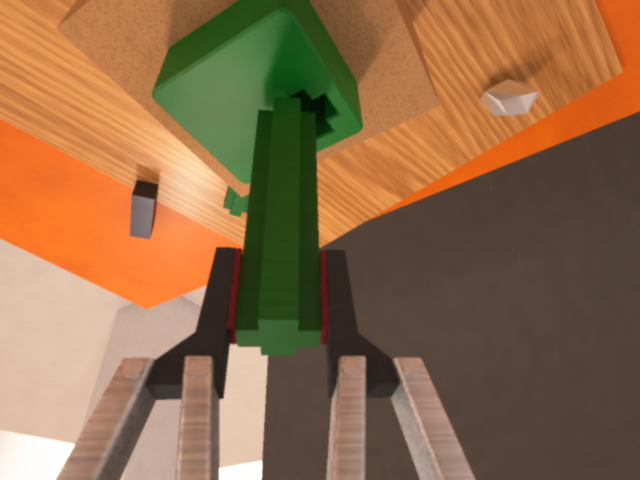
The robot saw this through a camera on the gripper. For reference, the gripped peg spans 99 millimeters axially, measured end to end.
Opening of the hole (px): [307, 117]
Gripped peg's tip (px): [286, 121]
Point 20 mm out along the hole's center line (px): [308, 146]
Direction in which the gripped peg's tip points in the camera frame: [-0.04, -0.79, 0.62]
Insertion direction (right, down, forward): [-0.04, -0.79, 0.62]
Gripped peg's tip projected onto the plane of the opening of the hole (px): [287, 108]
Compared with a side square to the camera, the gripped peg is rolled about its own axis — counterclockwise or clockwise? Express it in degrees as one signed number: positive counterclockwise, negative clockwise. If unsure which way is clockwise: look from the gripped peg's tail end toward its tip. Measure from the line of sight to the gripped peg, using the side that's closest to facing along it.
1.1
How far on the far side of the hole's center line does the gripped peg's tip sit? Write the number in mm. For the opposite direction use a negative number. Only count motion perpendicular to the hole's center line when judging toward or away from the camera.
-4.2
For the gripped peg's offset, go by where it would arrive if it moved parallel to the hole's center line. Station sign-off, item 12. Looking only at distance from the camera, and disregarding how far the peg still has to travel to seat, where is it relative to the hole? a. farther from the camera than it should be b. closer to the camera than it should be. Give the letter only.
b
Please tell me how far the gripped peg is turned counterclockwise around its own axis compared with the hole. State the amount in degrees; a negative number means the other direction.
-35.0
